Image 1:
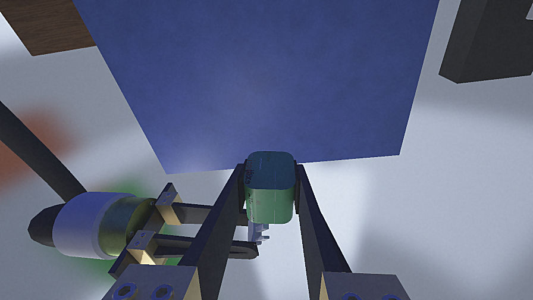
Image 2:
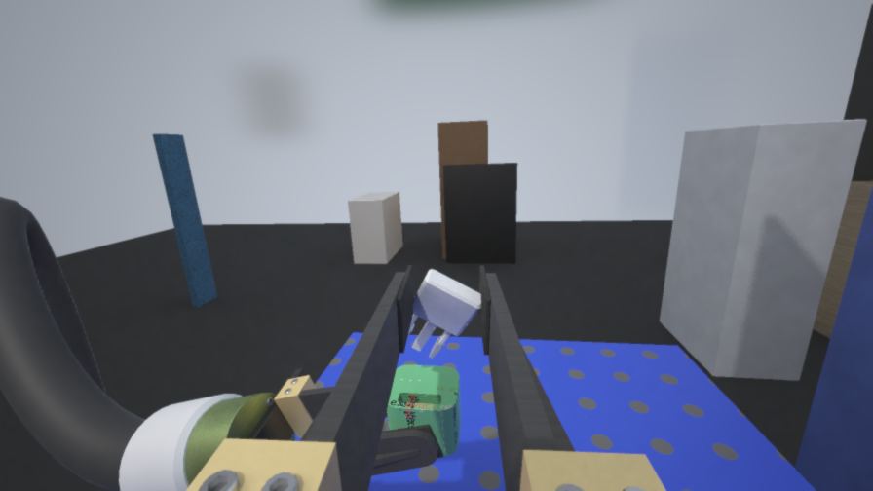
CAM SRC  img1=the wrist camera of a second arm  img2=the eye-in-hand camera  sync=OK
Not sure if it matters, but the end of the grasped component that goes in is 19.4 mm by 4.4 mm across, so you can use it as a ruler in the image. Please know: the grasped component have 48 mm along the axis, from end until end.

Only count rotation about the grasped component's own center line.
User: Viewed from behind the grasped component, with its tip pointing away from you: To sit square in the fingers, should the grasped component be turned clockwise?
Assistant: no

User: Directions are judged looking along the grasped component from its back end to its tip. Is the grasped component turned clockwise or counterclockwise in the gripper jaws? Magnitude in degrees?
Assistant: clockwise, 17°

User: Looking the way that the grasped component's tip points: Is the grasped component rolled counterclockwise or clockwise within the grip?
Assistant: clockwise

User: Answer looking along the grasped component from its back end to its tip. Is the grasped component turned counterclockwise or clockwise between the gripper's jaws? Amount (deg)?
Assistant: clockwise, 17°

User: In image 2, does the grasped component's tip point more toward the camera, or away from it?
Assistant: away
